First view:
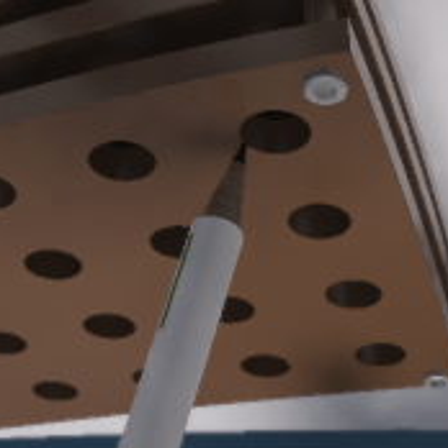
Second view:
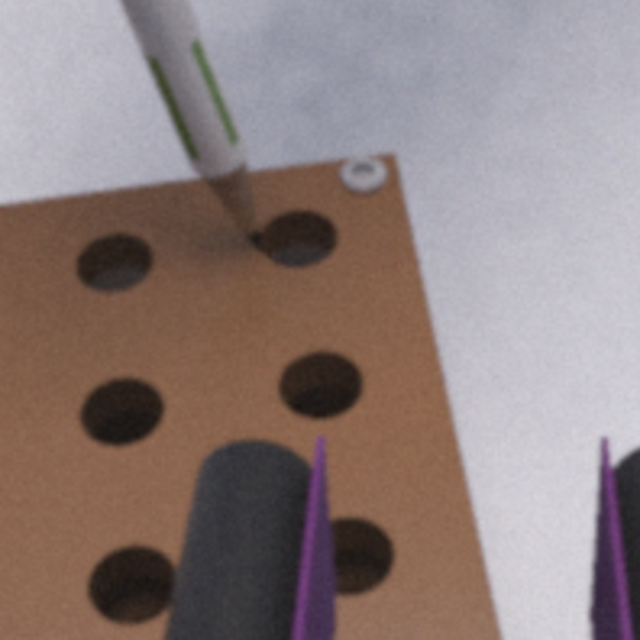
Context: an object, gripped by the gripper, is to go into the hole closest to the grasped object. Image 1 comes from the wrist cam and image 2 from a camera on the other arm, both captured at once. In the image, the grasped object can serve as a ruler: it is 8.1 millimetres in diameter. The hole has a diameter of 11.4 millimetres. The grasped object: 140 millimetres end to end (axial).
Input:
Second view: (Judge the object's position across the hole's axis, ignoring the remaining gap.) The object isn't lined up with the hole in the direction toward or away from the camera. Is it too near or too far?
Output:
Too near
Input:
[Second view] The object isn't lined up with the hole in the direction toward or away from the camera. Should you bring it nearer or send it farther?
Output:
Farther
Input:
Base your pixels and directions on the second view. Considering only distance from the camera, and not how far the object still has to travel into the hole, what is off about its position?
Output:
It is too close to the camera
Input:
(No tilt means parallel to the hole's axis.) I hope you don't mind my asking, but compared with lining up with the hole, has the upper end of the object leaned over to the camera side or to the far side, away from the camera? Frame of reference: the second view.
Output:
Far side
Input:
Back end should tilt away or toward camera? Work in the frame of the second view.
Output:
toward
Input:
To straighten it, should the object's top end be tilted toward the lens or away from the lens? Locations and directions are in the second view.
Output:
Toward the lens, 5.4 degrees.
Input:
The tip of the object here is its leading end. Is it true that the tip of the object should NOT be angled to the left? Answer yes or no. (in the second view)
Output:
no
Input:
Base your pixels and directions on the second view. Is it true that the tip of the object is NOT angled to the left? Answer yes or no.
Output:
yes
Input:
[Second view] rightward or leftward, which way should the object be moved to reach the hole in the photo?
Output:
rightward
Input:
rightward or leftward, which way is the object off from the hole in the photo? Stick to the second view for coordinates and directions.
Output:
leftward
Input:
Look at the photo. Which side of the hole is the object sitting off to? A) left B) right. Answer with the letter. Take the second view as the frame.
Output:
A
